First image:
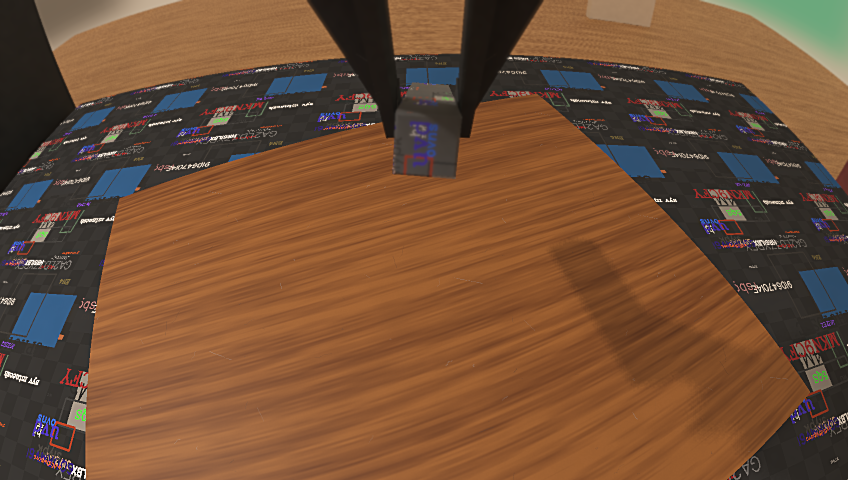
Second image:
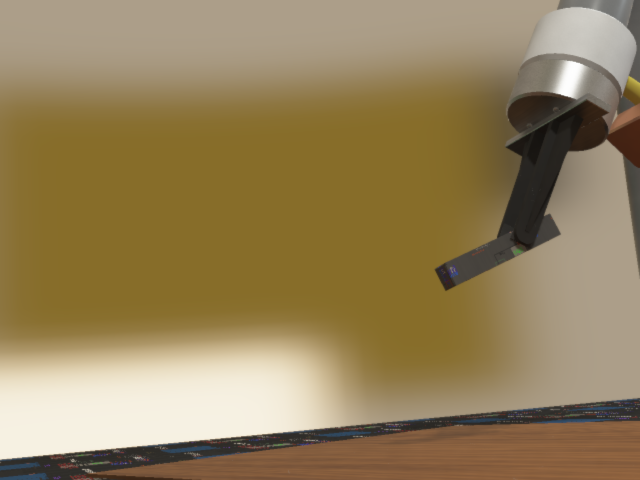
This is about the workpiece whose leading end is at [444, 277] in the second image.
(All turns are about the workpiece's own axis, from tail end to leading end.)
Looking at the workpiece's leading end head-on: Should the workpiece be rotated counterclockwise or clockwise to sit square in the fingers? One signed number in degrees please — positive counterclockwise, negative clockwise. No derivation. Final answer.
-4.7

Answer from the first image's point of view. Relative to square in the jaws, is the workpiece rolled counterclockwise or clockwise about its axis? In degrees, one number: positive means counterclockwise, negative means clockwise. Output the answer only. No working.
-4.7
